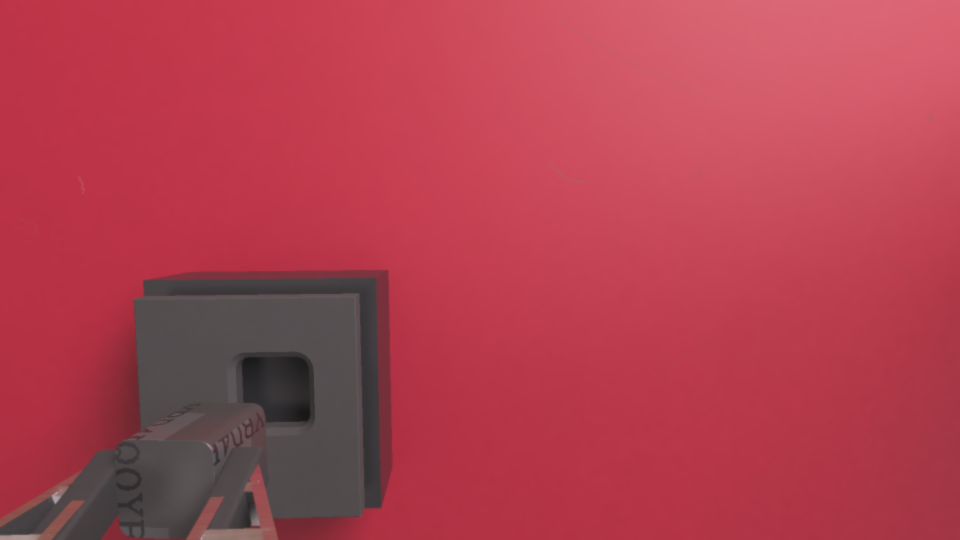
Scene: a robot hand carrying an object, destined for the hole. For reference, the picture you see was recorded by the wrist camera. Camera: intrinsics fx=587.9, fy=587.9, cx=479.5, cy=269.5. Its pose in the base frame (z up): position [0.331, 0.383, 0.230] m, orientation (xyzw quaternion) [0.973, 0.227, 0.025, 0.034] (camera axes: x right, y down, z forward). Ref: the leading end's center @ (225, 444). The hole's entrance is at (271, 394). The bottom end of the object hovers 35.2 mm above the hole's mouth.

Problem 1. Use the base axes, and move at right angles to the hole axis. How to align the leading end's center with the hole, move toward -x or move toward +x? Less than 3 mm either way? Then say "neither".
neither

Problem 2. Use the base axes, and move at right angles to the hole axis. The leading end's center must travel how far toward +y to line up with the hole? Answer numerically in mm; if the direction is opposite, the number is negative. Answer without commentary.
2

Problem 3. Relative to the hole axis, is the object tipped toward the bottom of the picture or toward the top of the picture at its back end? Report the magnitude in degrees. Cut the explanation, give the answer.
0°

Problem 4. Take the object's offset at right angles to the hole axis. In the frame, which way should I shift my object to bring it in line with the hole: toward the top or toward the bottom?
top

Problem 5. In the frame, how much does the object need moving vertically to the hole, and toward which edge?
3 mm, toward the top edge

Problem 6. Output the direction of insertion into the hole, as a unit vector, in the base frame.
[0.00, 0.00, -1.00]

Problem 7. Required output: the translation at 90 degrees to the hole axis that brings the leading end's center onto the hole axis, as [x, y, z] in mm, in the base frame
[-0.7, 2.4, 0.0]

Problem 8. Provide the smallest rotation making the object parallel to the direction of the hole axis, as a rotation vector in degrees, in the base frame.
[-2, 5, 0]

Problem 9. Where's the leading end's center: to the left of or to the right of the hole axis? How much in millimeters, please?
0 mm

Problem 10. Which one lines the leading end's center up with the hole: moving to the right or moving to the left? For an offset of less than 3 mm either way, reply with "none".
none

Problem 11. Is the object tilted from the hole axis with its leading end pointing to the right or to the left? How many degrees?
right, 5°

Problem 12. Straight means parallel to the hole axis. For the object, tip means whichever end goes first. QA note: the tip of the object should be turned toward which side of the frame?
Left

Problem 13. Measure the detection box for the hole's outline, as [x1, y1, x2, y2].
[232, 357, 309, 430]

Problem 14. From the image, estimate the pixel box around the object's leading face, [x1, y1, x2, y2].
[182, 402, 268, 485]

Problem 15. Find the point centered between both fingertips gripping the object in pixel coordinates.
(185, 464)

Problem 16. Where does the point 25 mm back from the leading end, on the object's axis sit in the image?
(167, 488)

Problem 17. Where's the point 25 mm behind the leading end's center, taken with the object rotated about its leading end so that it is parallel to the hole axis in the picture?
(178, 488)

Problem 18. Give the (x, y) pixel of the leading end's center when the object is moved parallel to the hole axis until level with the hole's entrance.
(270, 402)

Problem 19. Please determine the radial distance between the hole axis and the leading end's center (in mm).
3 mm
